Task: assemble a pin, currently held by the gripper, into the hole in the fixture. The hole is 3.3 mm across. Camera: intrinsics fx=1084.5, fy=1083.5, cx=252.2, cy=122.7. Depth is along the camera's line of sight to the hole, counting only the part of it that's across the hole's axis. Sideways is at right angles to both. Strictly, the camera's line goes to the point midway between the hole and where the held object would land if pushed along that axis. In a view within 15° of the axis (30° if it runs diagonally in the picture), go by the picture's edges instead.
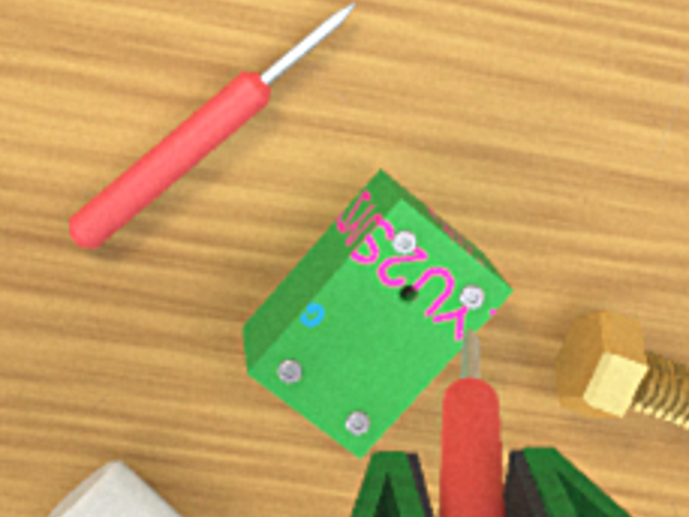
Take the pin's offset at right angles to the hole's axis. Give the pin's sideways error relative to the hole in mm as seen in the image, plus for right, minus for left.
+5.9 mm

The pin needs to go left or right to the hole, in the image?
Left

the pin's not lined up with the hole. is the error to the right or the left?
to the right

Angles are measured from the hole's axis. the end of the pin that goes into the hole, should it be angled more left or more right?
left

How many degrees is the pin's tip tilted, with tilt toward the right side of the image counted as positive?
13°

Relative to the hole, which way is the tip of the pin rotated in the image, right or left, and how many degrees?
Right, 13 degrees
